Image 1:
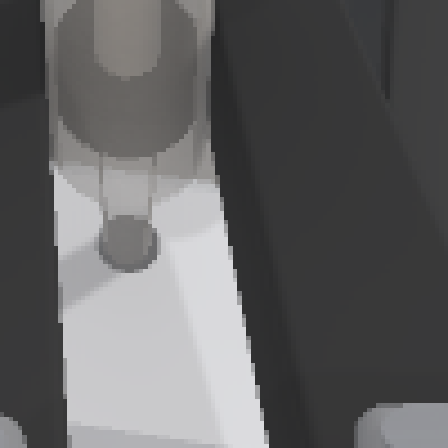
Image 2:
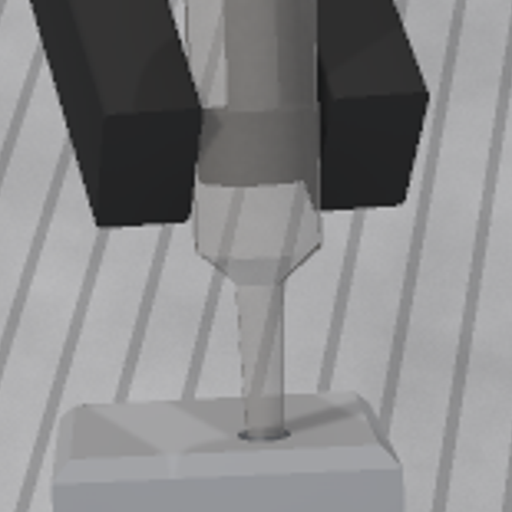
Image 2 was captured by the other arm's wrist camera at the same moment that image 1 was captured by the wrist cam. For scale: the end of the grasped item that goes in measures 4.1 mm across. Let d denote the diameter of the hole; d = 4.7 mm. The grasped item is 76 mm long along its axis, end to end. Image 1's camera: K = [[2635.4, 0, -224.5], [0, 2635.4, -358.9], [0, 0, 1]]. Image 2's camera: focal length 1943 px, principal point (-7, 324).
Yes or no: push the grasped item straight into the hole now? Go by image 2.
Yes. It's lined up and straight, so push it straight in.
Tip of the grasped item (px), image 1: (126, 244)
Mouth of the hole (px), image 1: (128, 243)
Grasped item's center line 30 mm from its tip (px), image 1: (127, 37)
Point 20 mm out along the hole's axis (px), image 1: (130, 111)
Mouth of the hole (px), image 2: (263, 434)
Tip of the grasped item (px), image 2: (264, 432)
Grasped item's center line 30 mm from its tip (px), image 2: (252, 92)
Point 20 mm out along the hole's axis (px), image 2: (254, 210)
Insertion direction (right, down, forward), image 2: [0.07, 0.98, 0.20]
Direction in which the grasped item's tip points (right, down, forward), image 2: [0.06, 0.98, 0.20]
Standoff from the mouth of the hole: 0.2 mm
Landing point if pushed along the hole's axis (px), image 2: (264, 434)
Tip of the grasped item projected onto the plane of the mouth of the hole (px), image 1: (126, 245)
